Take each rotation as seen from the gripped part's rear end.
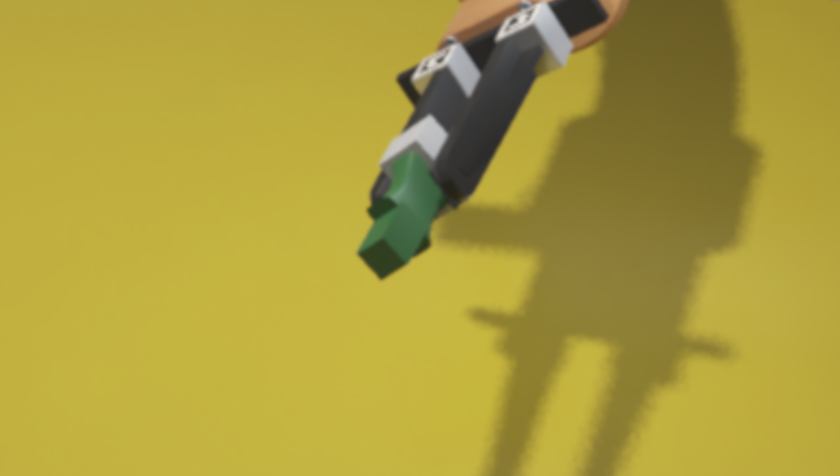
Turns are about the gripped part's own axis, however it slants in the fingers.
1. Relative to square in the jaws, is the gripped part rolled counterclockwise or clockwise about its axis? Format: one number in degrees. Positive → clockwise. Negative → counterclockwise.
+9
